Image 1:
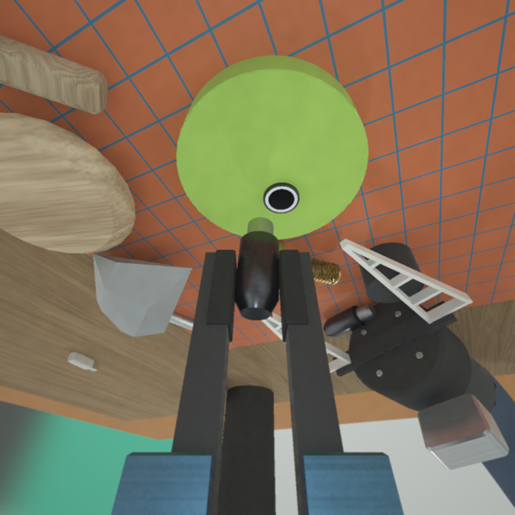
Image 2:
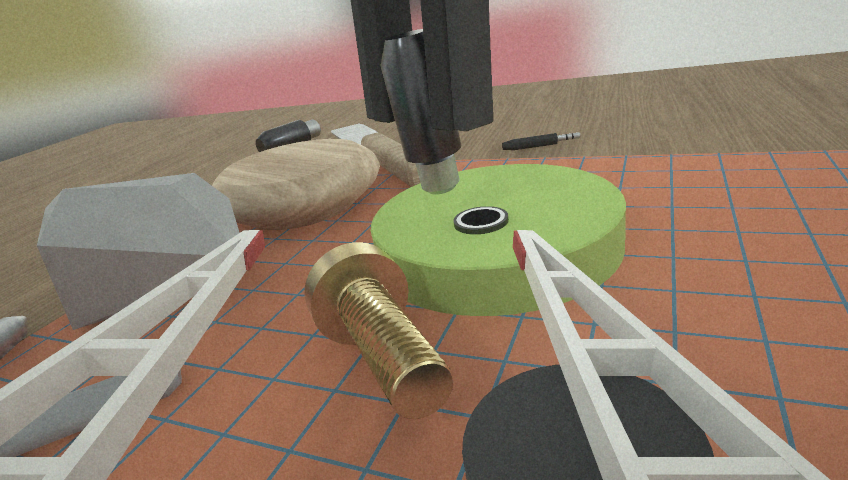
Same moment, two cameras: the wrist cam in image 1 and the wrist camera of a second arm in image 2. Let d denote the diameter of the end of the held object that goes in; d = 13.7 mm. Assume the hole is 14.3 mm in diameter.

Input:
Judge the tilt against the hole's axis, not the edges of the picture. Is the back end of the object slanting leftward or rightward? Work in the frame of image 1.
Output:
It slants leftward.
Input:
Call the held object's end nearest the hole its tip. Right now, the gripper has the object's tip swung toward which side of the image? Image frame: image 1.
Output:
Right
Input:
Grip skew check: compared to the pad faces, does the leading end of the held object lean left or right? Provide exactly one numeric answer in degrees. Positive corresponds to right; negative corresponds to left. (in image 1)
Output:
3
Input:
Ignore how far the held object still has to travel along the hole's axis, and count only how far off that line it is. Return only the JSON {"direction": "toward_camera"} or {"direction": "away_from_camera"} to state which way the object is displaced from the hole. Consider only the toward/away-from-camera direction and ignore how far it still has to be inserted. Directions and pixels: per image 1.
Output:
{"direction": "away_from_camera"}
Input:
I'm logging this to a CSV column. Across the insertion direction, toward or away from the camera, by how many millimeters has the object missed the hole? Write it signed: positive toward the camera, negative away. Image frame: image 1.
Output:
-6.1
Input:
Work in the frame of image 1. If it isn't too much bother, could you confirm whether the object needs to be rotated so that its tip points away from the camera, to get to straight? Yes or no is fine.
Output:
Yes
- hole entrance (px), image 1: (281, 199)
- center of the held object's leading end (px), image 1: (260, 223)
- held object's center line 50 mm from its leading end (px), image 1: (255, 309)
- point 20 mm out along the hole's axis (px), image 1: (282, 225)
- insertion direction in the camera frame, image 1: [0.02, -0.76, 0.65]
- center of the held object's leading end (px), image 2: (441, 188)
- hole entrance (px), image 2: (480, 217)
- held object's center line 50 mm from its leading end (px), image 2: (407, 42)
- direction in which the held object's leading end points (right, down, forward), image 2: [0.23, 0.86, 0.46]
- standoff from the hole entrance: 11.7 mm
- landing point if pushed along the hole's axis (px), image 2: (446, 218)
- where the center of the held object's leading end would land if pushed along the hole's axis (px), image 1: (261, 209)
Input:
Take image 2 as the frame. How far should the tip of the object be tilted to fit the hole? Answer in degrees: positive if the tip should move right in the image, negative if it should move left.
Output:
-4°
